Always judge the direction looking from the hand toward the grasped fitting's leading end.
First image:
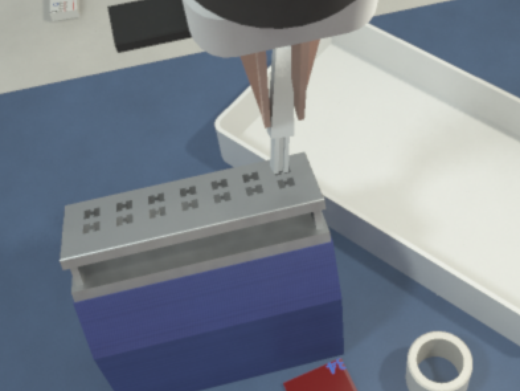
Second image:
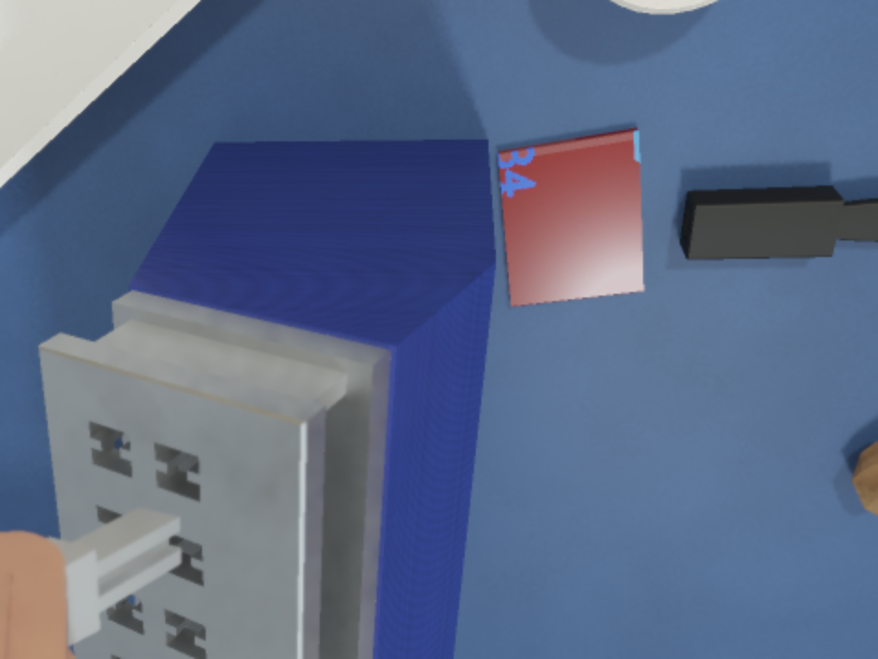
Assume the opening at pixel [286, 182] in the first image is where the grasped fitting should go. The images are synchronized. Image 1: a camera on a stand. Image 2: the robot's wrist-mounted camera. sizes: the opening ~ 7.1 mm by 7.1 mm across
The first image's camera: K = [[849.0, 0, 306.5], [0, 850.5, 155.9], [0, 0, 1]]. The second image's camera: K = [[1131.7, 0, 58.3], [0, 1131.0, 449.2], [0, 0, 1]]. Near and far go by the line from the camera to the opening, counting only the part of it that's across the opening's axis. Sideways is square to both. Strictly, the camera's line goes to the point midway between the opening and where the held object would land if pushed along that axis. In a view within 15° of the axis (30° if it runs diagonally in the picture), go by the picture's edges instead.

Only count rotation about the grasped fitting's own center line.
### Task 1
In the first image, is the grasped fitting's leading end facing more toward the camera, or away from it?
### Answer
away
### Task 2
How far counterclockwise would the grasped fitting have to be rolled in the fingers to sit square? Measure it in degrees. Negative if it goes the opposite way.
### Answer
-7
